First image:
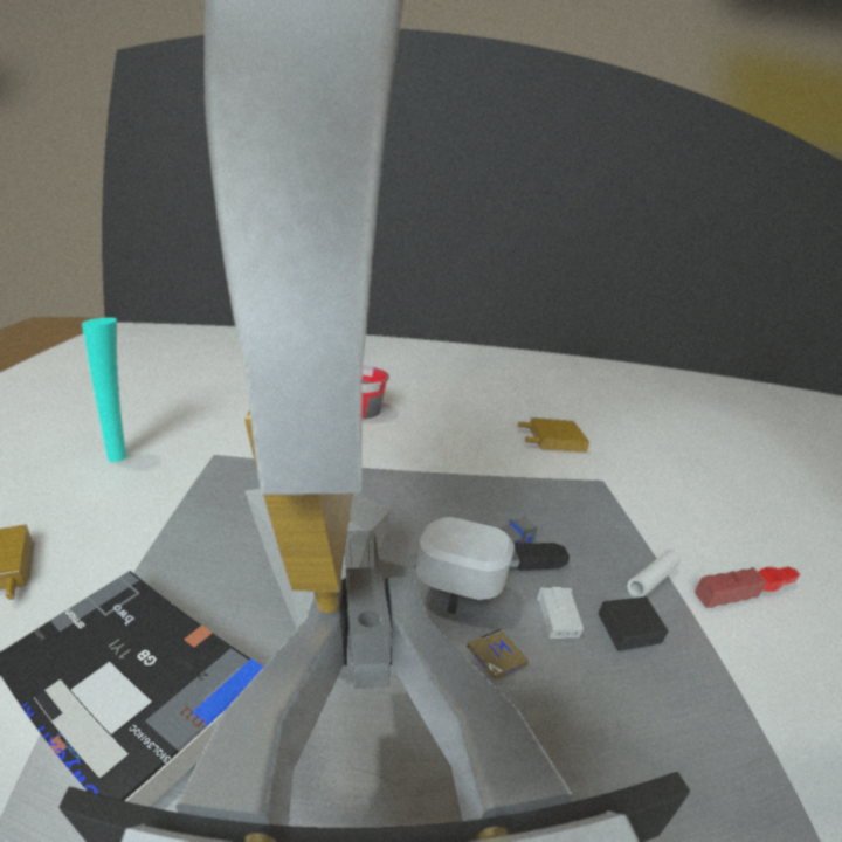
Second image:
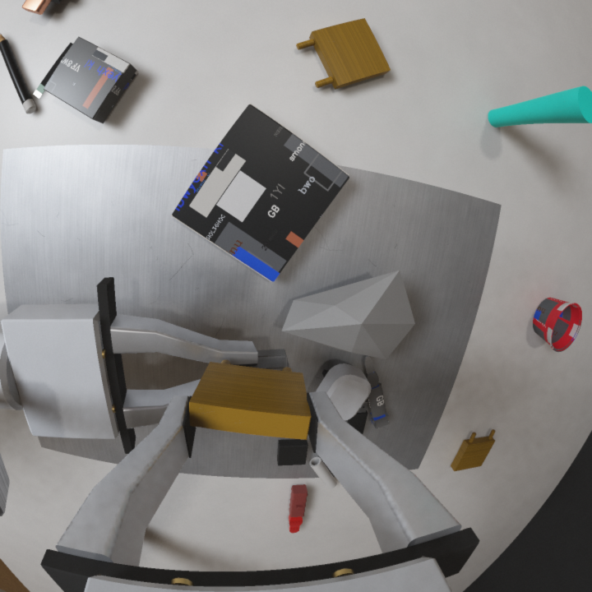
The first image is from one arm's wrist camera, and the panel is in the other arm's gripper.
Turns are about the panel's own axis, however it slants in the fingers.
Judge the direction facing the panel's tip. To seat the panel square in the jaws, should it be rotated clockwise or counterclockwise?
clockwise
